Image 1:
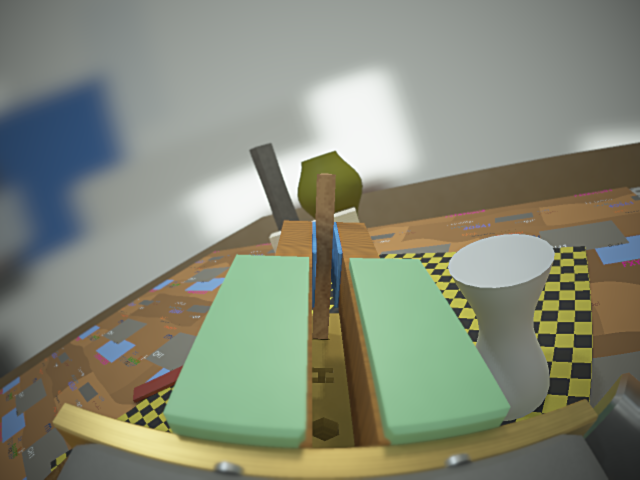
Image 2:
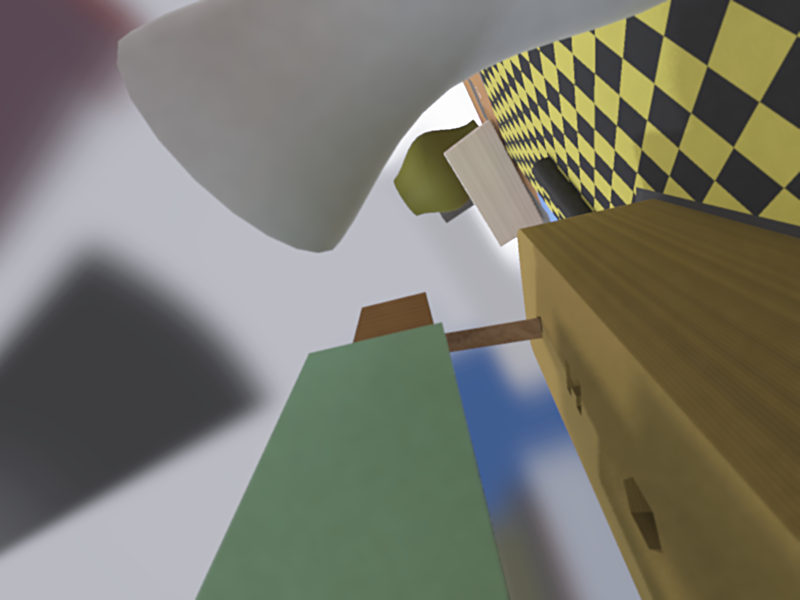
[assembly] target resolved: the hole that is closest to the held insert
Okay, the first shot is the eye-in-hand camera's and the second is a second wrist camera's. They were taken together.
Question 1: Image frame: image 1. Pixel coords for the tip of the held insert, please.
[319, 336]
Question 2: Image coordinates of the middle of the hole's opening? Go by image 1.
[320, 336]
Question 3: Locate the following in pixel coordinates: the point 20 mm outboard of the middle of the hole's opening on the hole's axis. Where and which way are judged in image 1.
[321, 300]
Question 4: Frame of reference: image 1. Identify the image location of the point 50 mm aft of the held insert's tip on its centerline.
[323, 236]
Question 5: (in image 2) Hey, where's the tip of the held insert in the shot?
[539, 324]
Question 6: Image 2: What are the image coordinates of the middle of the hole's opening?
[539, 324]
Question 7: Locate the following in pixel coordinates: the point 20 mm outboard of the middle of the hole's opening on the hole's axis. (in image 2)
[476, 334]
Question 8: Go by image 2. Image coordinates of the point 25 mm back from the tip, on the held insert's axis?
[461, 337]
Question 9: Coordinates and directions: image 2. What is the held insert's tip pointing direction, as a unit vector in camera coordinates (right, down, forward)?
[0.96, -0.19, -0.22]
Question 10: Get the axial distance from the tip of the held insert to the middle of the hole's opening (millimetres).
0.2 mm
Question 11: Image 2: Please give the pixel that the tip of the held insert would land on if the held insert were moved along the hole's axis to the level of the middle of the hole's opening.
[539, 324]
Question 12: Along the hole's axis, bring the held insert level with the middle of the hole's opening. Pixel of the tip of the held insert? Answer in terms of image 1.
[319, 336]
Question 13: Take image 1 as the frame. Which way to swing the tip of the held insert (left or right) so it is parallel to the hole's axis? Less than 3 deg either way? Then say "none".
none
